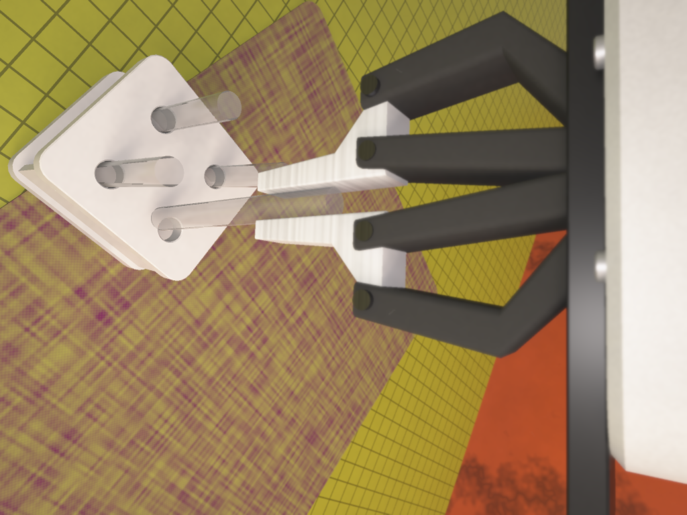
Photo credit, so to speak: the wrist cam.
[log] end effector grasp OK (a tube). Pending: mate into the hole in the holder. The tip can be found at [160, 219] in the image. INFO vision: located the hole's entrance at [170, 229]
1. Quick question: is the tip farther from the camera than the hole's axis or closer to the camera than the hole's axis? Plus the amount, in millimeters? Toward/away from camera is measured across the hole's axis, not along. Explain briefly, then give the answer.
Tip at [160, 219], hole at [170, 229]
Gap along the axis ≈ 3.9 mm
Pushed straight in, it lands at [155, 218]
Its miss has a component of 16.6 px closer to the camera
Scale that way ≈ 2.75 px/mm
Offset = 16.6 / 2.75 = 6.0 mm
So: Closer, 6.0 mm
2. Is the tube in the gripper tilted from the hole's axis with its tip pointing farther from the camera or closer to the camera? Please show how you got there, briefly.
Tip at [160, 219]
50 mm back along its center line: [268, 208]
If it were straight, that would be at [246, 227]
The difference has a component of 21.7 px farther from the camera
At about 2.98 px/mm, that's 21.7 / 2.98 = 7.3 mm
Its rear end leans asin(7.3 / 50) = 8° that way, so its tip points closer to the camera
So: Closer
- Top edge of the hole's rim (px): [172, 217]
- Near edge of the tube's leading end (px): [150, 217]
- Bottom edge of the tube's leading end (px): [160, 229]
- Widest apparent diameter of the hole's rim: 24 px
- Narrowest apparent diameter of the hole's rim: 23 px
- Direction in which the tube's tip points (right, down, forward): [-0.84, 0.01, 0.55]
